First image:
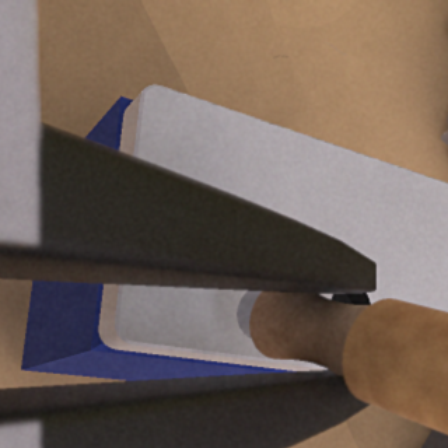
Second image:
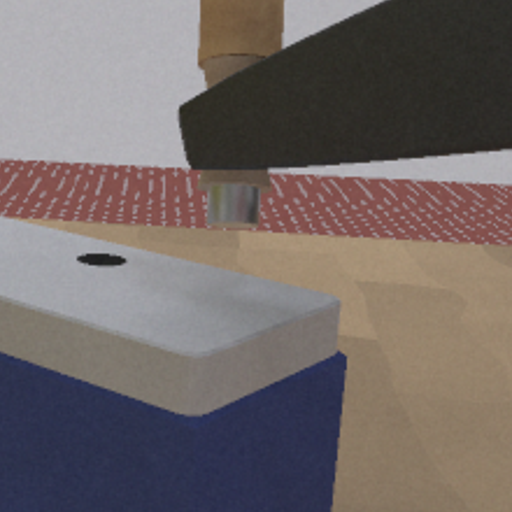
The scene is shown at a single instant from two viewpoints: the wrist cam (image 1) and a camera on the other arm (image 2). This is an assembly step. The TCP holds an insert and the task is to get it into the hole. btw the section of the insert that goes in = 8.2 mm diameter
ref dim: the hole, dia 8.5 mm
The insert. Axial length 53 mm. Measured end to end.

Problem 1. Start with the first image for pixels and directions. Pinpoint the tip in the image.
(259, 311)
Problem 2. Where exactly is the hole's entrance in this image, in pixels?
(351, 306)
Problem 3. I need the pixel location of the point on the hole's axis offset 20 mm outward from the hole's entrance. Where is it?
(423, 290)
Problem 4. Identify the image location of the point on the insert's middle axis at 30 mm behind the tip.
(408, 359)
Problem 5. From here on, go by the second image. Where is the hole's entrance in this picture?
(101, 259)
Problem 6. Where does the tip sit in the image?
(232, 225)
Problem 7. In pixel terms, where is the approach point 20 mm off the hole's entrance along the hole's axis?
(107, 141)
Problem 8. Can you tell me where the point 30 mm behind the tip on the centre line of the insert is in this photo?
(240, 39)
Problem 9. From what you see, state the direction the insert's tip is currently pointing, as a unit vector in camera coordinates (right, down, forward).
[-0.06, 0.99, -0.12]
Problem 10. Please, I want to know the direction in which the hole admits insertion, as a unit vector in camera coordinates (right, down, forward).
[-0.03, 0.97, 0.23]
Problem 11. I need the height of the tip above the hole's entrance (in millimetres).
9.0 mm
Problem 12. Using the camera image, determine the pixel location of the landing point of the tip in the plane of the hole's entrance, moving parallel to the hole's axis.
(228, 280)
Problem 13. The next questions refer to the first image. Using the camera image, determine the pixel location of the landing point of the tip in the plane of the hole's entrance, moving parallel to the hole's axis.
(233, 318)
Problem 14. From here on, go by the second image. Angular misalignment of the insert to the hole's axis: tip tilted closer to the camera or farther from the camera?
Closer
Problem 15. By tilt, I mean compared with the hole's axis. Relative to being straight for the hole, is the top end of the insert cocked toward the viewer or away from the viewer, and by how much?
Away from the viewer, 20.1°
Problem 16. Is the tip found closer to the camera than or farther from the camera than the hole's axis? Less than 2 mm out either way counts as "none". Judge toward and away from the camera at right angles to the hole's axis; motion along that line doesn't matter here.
Closer
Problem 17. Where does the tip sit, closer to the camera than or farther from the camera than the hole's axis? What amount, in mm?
Closer, 8.1 mm
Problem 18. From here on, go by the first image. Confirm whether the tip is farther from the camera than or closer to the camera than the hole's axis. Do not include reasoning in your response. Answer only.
Closer
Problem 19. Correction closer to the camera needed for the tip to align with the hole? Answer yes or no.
No
